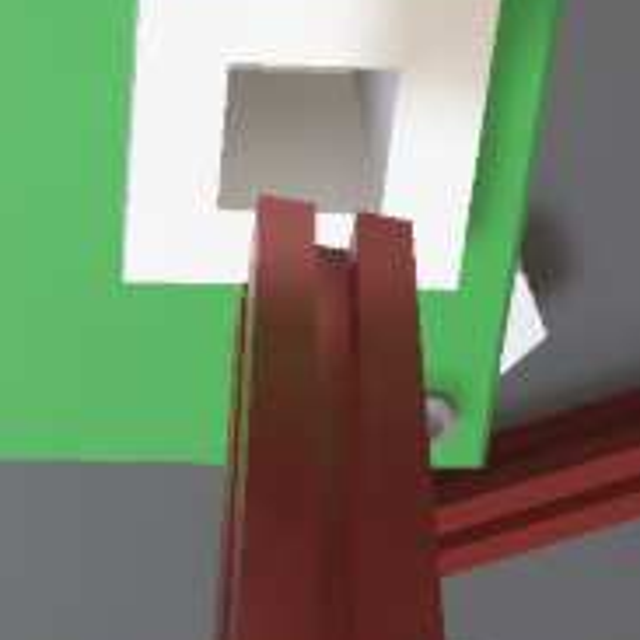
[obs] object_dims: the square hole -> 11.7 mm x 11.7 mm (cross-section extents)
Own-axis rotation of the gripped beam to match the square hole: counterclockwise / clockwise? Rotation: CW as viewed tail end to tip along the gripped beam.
counterclockwise
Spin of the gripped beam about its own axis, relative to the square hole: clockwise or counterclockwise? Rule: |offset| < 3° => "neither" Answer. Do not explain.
clockwise
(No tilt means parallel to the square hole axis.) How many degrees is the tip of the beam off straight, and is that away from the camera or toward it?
9°, away from the camera
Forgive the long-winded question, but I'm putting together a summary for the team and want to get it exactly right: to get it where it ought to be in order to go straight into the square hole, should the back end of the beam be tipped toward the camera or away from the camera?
Away
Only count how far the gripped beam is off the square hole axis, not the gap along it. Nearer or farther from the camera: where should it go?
nearer
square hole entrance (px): (307, 140)
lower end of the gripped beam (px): (321, 276)
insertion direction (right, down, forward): [-0.10, -0.62, 0.78]
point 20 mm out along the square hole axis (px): (336, 306)
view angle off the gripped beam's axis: 25°
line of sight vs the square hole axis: 31°
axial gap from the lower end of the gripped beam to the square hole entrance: 13.2 mm
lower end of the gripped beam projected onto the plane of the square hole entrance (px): (303, 170)
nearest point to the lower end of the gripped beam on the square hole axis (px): (325, 246)
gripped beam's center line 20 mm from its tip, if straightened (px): (354, 465)
